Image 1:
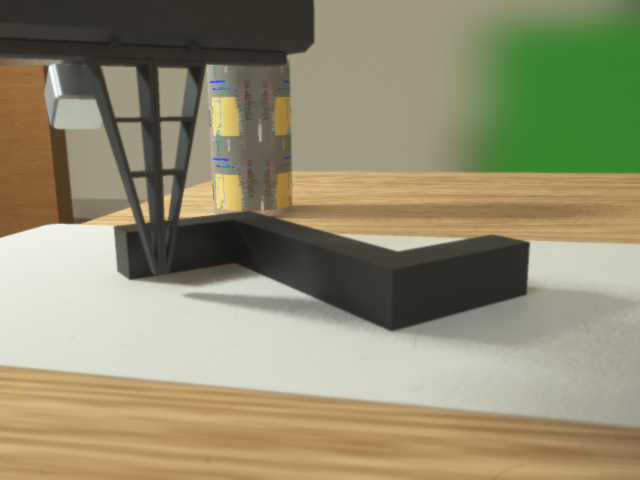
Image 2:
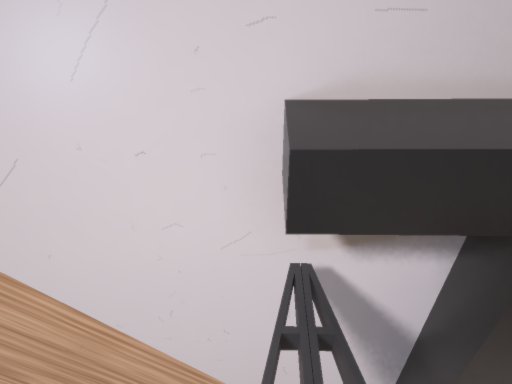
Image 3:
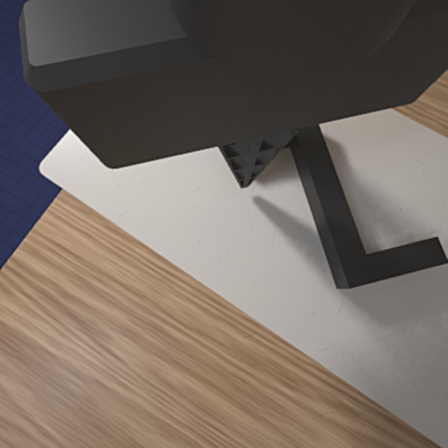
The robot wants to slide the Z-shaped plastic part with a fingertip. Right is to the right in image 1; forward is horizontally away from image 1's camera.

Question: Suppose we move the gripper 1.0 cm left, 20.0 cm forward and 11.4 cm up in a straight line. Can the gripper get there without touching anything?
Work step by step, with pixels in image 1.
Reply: Path of the gripper's tip: (160, 273) to (205, 54)
Height above the table: 0.9 cm to 12.4 cm
Nothing is in the way.
Answer: Yes
